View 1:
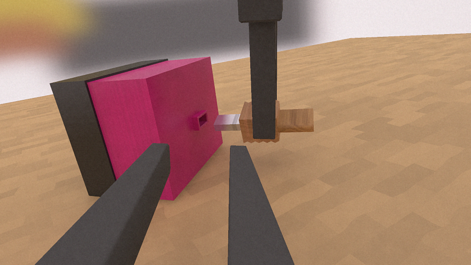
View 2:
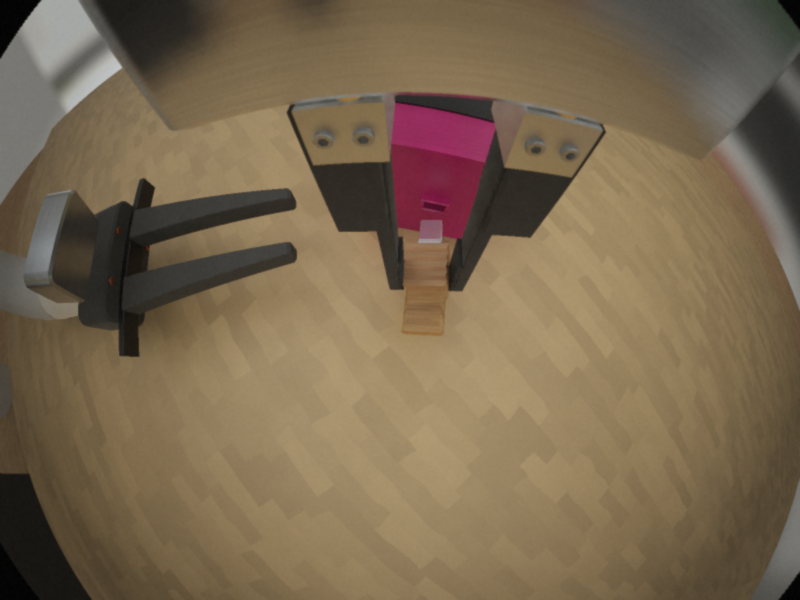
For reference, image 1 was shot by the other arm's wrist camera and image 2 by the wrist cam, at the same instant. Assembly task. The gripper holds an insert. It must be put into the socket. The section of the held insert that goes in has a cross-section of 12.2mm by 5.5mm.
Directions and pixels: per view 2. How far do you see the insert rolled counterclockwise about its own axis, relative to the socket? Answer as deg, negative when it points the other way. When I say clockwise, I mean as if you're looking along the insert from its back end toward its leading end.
16
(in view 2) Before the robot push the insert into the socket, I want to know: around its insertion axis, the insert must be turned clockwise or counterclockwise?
Clockwise
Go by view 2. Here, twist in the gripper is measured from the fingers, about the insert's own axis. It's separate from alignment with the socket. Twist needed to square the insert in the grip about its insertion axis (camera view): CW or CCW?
CW
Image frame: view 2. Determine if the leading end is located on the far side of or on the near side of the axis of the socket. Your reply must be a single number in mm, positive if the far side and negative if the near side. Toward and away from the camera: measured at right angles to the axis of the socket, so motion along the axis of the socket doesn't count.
2
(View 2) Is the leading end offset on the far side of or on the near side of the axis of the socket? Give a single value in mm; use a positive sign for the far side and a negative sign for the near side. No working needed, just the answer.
2
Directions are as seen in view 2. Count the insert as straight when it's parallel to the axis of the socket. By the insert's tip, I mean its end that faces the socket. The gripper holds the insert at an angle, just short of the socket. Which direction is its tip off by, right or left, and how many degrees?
Left, 4 degrees
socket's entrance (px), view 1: (203, 120)
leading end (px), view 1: (216, 122)
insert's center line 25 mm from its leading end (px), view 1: (250, 121)
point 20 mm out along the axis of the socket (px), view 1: (229, 119)
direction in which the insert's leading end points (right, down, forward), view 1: [-0.96, 0.02, 0.27]
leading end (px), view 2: (431, 222)
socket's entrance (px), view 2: (434, 207)
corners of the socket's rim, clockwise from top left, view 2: (424, 202), (445, 207), (443, 212), (422, 208)
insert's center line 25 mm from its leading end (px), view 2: (428, 259)
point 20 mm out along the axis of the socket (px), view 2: (429, 235)
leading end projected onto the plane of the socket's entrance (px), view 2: (433, 210)
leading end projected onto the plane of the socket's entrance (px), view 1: (204, 123)
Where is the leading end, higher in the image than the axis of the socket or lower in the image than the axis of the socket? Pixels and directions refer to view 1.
lower
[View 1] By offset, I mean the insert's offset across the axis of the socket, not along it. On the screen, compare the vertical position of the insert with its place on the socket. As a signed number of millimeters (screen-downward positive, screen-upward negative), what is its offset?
+2 mm
